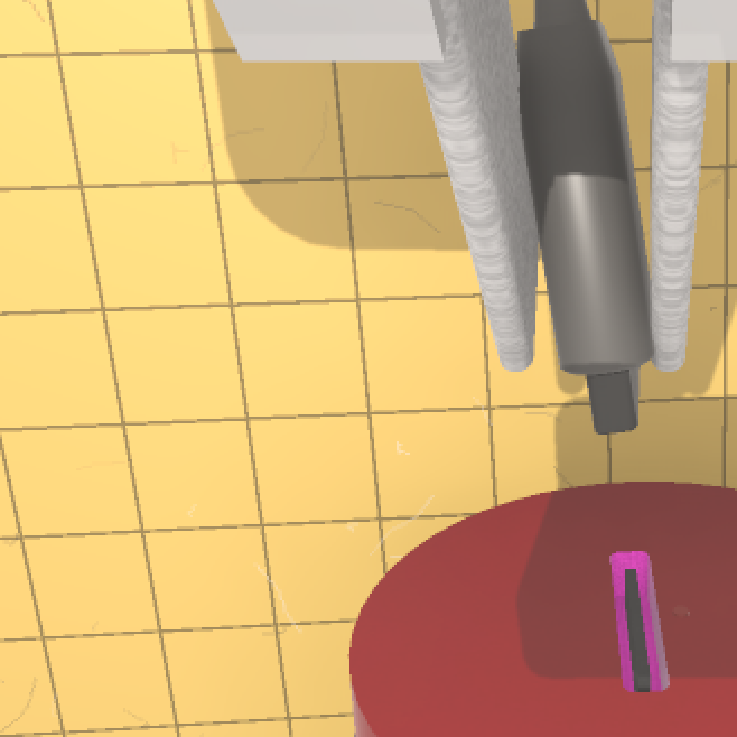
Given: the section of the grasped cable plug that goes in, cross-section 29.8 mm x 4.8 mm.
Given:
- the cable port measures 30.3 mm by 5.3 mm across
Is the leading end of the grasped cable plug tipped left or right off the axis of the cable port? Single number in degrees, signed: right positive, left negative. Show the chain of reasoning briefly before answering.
Leading end at (619, 394)
30 mm back along its center line: (582, 150)
If it were straight, that would be at (620, 151)
The difference has a component of 38.6 px left
At about 8.67 px/mm, that's 38.6 / 8.67 = 4.5 mm
Its rear end leans asin(4.5 / 30) = 9° that way, so its leading end points right
=> 9
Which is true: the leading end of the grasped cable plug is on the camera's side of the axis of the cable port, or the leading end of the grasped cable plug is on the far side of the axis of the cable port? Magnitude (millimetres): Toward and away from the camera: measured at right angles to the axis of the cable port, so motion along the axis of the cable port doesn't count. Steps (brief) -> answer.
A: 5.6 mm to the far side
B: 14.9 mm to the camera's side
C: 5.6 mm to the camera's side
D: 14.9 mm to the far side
Leading end at (619, 394), cable port at (637, 614)
Gap along the axis ≈ 27.6 mm
Pushed straight in, it lands at (619, 590)
Its miss has a component of 24.6 px away from the camera
Scale that way ≈ 4.42 px/mm
Offset = 24.6 / 4.42 = 5.6 mm
=> A
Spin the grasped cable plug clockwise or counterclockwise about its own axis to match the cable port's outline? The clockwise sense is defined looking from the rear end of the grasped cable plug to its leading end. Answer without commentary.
Counterclockwise
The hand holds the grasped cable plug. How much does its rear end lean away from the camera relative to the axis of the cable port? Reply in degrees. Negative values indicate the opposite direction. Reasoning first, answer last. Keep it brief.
If it were straight, the grasped cable plug would be seen about 67° from end-on
It's seen about 74° from end-on
Its rear end leans 74 - 67 = 7° away from the camera, so its leading end points towards the camera
=> 7
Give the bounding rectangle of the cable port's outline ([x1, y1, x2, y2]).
[609, 551, 670, 692]
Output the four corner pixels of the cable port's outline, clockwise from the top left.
(609, 552), (648, 551), (670, 690), (623, 692)
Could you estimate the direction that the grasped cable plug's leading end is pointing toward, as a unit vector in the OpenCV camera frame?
[0.14, 0.97, 0.21]
